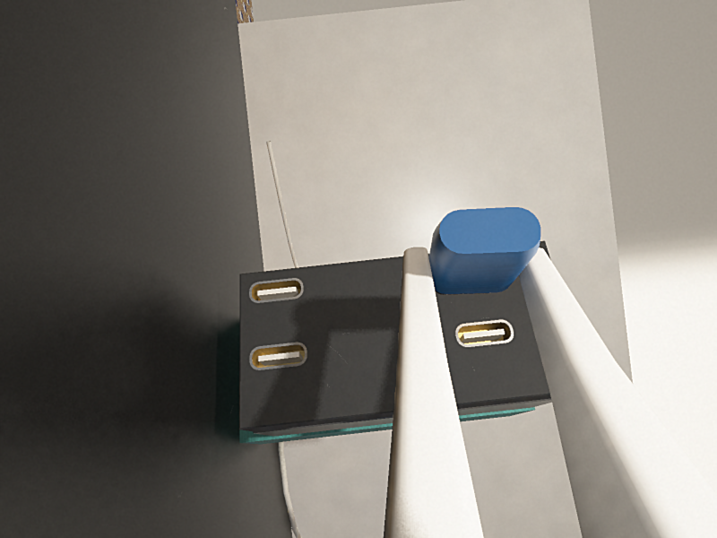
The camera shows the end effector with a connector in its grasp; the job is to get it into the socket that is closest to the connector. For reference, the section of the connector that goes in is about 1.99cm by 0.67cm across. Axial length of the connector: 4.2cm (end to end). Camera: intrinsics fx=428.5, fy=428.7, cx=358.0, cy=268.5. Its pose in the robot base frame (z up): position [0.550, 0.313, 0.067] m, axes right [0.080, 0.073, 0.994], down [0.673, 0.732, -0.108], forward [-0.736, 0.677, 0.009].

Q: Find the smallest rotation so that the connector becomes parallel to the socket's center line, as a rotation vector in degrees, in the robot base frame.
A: [-3, -2, -3]
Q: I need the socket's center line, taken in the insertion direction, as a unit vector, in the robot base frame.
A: [-0.41, 0.91, 0.00]
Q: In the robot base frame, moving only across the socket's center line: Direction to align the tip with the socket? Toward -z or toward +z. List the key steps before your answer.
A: Move to the right ≈ 13.7 mm, along [0.09, 0.04, 0.99]
Move toward the bottom of the picture ≈ 7.5 mm, along [0.91, 0.41, -0.10]
z: 13.7 × 0.99 + 7.5 × -0.1 = 12.8 mm
Answer: +z
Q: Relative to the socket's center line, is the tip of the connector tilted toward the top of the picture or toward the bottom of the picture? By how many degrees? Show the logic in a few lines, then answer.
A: Tip at (464, 284)
30 mm back along its center line: (480, 250)
If it were straight, that would be at (486, 243)
The difference has a component of 6.3 px toward the bottom of the picture
At about 3.49 px/mm, that's 6.3 / 3.49 = 1.8 mm
Its back end leans asin(1.8 / 30) = 3° that way, so its tip points toward the top of the picture
Answer: Up, 3°
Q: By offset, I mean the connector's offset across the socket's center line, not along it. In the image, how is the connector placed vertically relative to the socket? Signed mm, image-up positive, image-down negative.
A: +7.5 mm
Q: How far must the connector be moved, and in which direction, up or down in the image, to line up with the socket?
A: 7.5 mm down
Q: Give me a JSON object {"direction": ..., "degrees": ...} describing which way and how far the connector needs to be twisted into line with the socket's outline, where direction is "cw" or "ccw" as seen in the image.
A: {"direction": "ccw", "degrees": 6}
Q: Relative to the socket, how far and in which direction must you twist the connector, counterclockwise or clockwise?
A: Twist it 6° counterclockwise.
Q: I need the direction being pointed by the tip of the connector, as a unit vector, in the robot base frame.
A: [-0.46, 0.89, 0.07]
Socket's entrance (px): (484, 333)
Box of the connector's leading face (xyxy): [433, 273, 495, 294]
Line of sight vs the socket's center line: 20°
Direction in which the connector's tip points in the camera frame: [0.09, 0.33, 0.94]
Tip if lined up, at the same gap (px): (510, 306)
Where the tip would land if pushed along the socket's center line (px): (447, 315)
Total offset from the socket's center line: 15.6 mm
